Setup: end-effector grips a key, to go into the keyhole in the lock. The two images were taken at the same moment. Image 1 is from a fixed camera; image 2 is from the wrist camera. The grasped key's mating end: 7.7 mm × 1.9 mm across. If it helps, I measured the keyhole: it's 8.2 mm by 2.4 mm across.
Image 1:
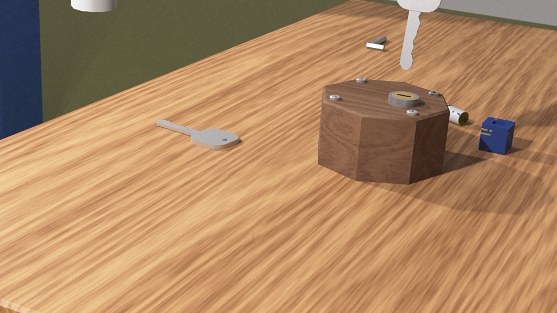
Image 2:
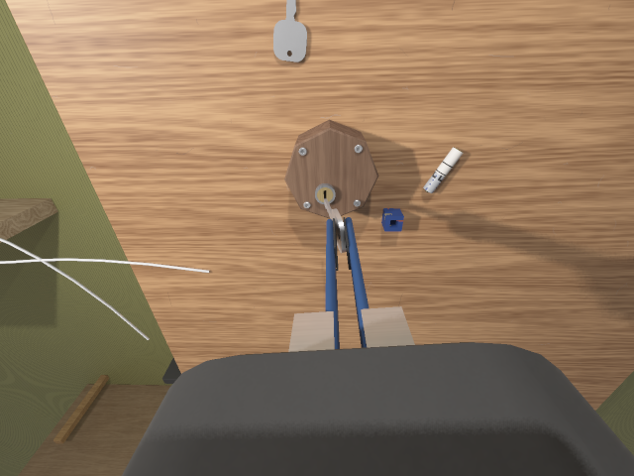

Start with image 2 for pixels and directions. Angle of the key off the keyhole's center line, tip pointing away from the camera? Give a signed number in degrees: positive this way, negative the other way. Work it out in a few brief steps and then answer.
Tip at (325, 201)
50 mm back along its center line: (339, 233)
If it were straight, that would be at (324, 233)
The difference has a component of 0.2 px away from the camera
At about 1.33 px/mm, that's 0.2 / 1.33 = 0.2 mm
Its back end leans asin(0.2 / 50) = 0° that way
Answer: 0
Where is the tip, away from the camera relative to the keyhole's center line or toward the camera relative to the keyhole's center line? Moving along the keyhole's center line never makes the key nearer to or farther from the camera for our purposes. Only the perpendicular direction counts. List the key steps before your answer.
Image 2: tip at (325, 201), keyhole at (325, 195)
Image 1: tip at (405, 69), keyhole at (403, 95)
Let g be the gap along the axis, d the offset away from image 2's camera, and s the offset to the right in image 2
s ≈ 0.0 mm
In image 2 it looks 5.1 mm out along the axis: 0.39 g + 0.92 d = 5.1
In image 1 it looks 14.9 mm out along the axis: 0.96 g - 0.09 d + 0.27 s = 14.9
Solving: g = 15.4 mm, d = -1.0 mm
Answer: toward
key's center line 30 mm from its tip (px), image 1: (415, 17)
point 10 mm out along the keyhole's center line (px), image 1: (405, 79)
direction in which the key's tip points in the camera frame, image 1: [-0.16, 0.97, 0.19]
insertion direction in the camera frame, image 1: [-0.06, 0.93, 0.36]
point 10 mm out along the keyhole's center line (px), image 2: (325, 199)
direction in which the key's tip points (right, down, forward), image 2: [-0.17, -0.52, 0.84]
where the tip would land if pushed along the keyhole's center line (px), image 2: (325, 194)
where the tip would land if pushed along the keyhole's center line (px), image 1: (402, 95)
